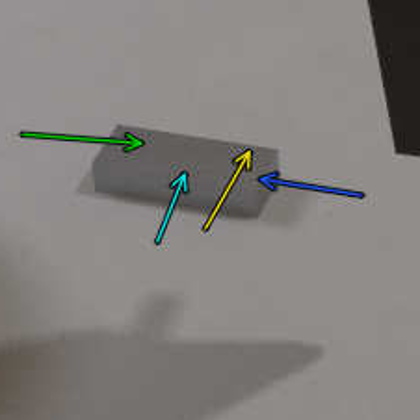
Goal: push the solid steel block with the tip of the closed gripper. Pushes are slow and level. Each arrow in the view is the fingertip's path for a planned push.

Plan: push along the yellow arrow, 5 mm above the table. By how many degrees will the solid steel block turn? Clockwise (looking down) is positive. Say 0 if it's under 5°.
-50
